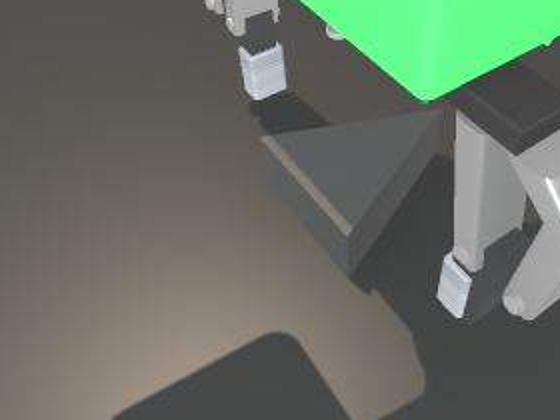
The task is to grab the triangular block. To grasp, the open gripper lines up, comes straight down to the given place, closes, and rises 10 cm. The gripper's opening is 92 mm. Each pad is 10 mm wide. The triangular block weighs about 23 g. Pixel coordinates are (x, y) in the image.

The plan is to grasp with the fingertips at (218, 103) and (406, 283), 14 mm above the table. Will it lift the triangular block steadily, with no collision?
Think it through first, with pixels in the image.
Way in: clear.
The fingers overlap it by 7 mm from their tips.
Width at the pads: 44 mm
Once gripped, the pads press on it about 5° from head-on.
Weight: about 23 g
Center of mass: (351, 179), 15 mm horizontally from the middle of where it's gripped
The pads can hold that.
Answer: Yes.
